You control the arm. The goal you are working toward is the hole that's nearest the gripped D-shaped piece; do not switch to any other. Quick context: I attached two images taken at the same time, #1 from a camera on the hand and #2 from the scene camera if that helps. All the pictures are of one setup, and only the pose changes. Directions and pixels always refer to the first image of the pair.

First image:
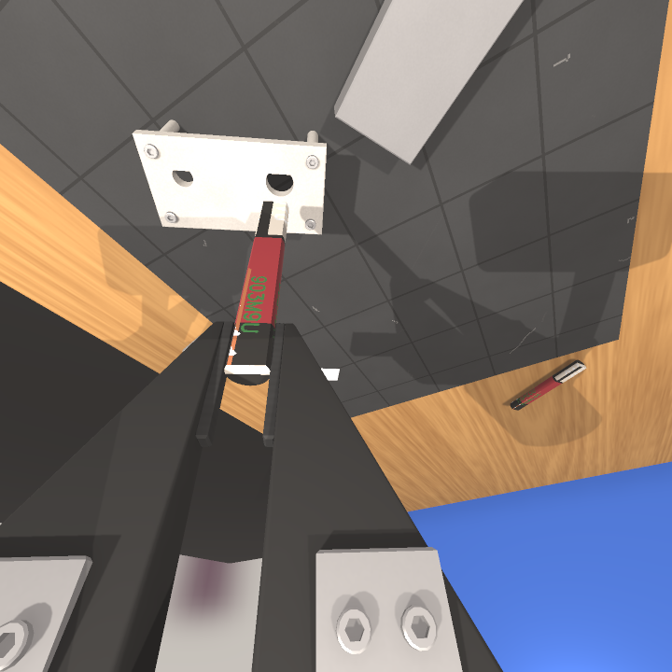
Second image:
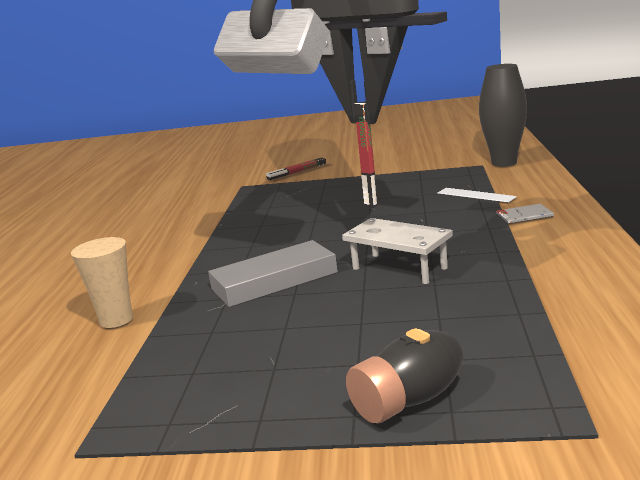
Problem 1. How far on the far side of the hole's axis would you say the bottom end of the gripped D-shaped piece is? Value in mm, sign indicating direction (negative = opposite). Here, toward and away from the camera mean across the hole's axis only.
0.0

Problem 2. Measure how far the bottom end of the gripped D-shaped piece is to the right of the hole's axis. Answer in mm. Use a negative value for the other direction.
0.0

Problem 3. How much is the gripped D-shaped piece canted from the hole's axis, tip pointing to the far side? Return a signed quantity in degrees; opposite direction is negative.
0.0
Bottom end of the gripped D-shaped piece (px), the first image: [275, 208]
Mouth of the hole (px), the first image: [279, 183]

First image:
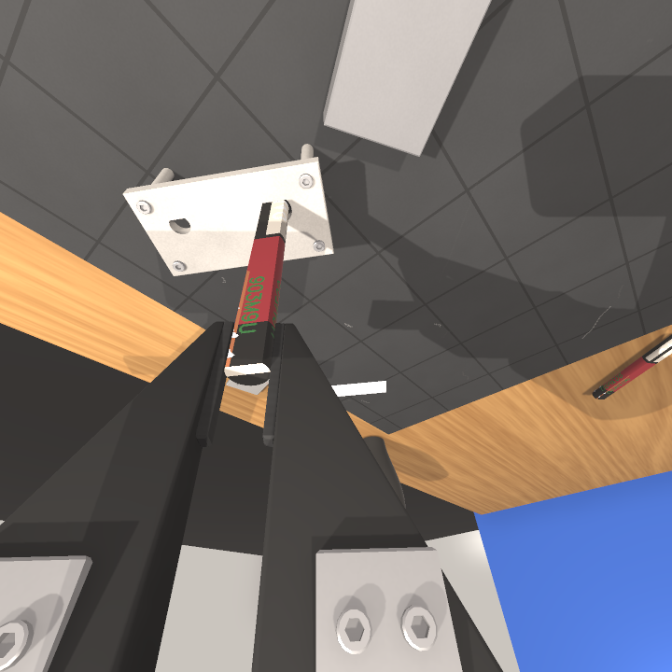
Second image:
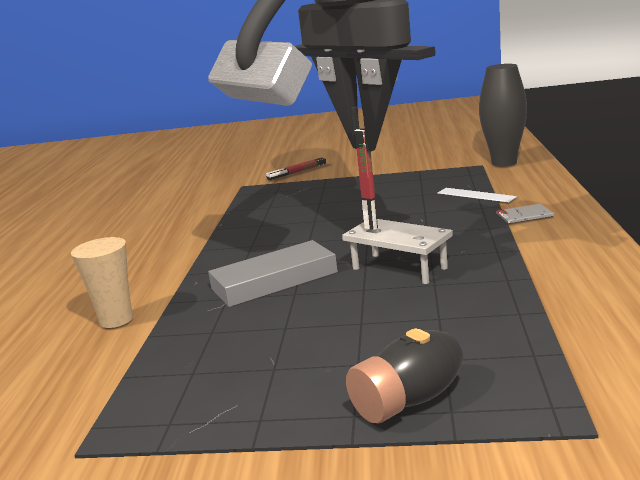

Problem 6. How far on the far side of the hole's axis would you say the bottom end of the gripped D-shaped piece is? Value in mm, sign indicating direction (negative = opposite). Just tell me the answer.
-2.2

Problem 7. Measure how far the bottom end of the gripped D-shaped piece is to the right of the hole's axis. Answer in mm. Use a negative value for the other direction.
-0.7

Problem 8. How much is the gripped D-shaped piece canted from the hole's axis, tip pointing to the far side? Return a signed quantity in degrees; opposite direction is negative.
0.0
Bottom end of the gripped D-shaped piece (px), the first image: [275, 208]
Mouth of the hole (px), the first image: [276, 210]

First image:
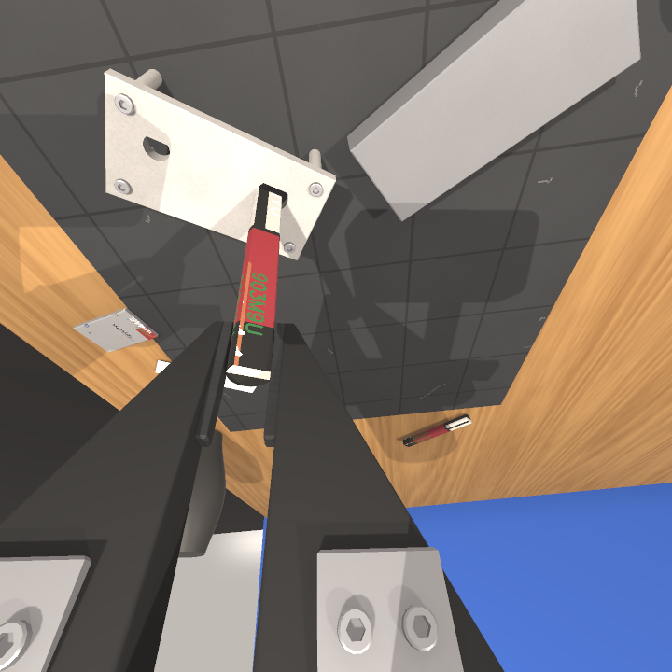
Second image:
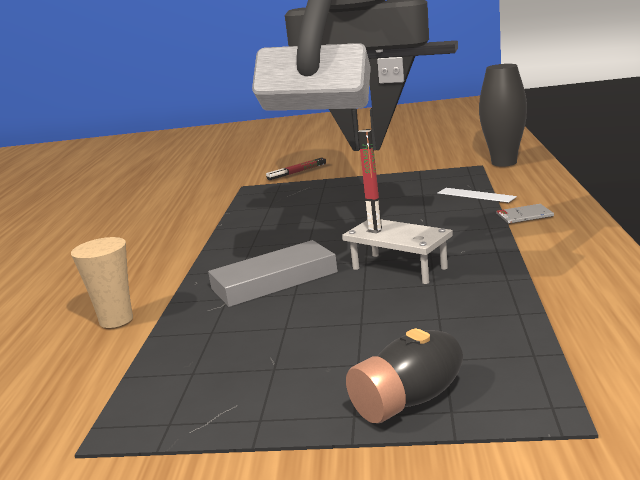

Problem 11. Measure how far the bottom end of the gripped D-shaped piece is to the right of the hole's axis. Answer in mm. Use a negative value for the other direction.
-1.4

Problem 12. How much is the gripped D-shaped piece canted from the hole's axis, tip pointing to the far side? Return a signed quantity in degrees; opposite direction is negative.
-1.6
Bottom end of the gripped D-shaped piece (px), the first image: [268, 199]
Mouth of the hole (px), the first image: [272, 196]

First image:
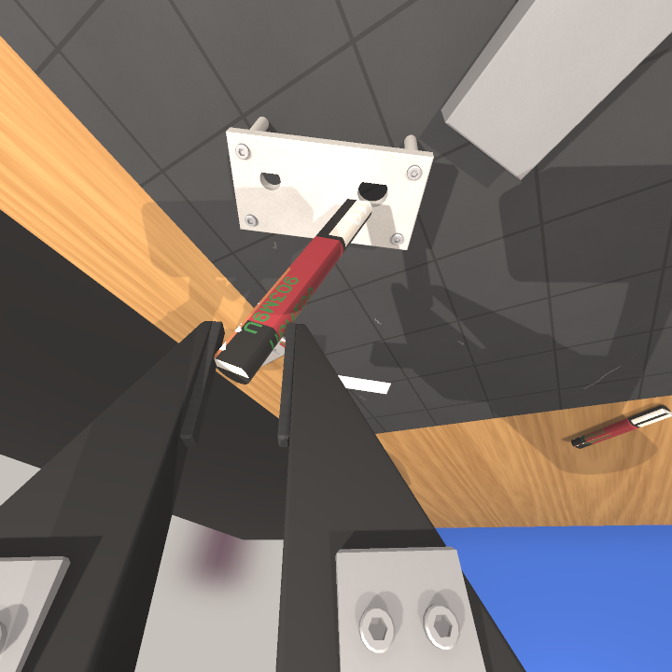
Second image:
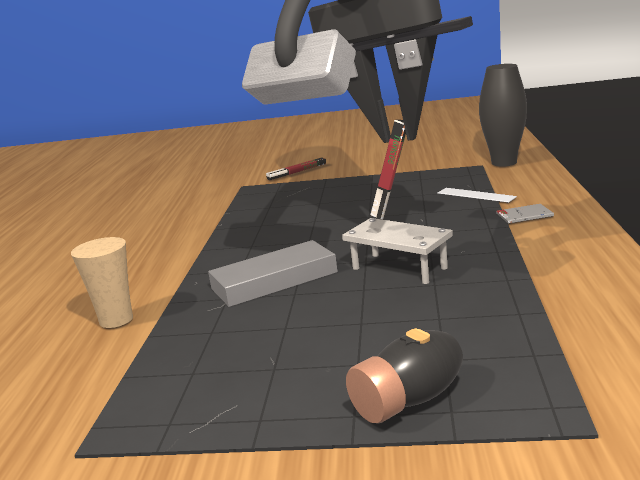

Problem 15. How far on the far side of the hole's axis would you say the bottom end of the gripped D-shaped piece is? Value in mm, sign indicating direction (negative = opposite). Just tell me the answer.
-0.5

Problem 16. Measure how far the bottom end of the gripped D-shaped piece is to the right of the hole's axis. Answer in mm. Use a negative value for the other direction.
-4.6

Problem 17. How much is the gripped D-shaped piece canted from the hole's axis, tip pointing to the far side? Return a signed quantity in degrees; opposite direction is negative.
-2.9
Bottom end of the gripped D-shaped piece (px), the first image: [358, 207]
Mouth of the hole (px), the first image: [372, 192]

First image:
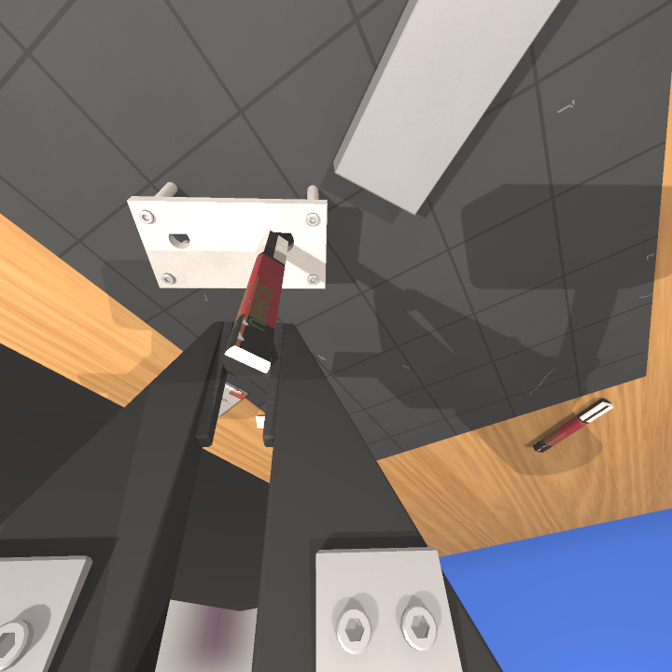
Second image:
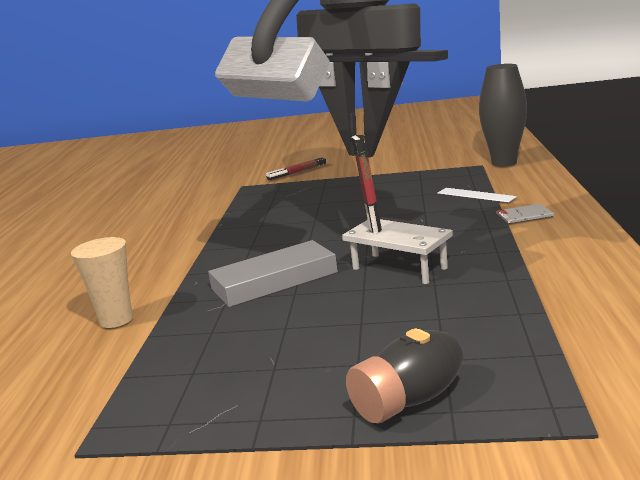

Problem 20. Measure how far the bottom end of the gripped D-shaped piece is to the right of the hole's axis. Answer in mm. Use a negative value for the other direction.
-1.4

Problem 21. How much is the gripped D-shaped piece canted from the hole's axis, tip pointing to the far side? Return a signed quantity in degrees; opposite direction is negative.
7.4
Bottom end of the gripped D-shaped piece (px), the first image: [275, 241]
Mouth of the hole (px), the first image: [279, 241]
